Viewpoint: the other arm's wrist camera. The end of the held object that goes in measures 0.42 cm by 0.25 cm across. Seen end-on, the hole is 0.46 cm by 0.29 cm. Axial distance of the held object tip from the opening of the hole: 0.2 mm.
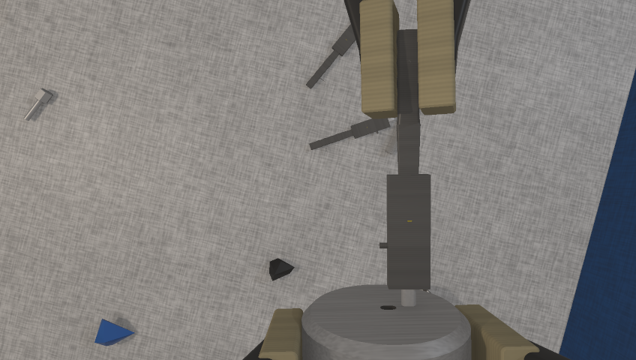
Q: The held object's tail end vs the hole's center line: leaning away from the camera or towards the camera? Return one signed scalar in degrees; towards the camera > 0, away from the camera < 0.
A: 2

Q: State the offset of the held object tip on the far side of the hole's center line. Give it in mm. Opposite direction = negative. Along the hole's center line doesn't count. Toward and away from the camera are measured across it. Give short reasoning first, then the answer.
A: Tip at (408, 304), hole at (388, 307)
Gap along the axis ≈ 0.2 mm
Pushed straight in, it lands at (408, 305)
Its miss has a component of 3.5 px away from the camera
Scale that way ≈ 1.34 px/mm
Offset = 3.5 / 1.34 = 2.6 mm
Final answer: 2.6

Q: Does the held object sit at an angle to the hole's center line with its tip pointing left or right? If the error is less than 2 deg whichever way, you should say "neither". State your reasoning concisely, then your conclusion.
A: Tip at (408, 304)
50 mm back along its center line: (408, 131)
If it were straight, that would be at (406, 132)
The difference has a component of 1.4 px right
At about 3.63 px/mm, that's 1.4 / 3.63 = 0.4 mm
Its tail end leans asin(0.4 / 50) = 0° that way
Final answer: neither

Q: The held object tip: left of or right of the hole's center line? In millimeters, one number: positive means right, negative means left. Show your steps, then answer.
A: Tip at (408, 304), hole at (388, 307)
Gap along the axis ≈ 0.2 mm
Pushed straight in, it lands at (408, 305)
Its miss has a component of 20.2 px right
Scale that way ≈ 3.54 px/mm
Offset = 20.2 / 3.54 = 5.7 mm
Final answer: 5.7

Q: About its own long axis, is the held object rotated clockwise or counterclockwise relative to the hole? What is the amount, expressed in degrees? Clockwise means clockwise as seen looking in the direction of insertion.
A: Hard to tell from this view: probably between 21 deg clockwise and 11 deg counterclockwise. I'd look again from closer, or from another side.

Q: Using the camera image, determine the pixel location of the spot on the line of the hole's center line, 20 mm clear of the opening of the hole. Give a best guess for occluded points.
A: (387, 238)

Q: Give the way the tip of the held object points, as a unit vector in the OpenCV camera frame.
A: [0.02, 1.00, 0.08]
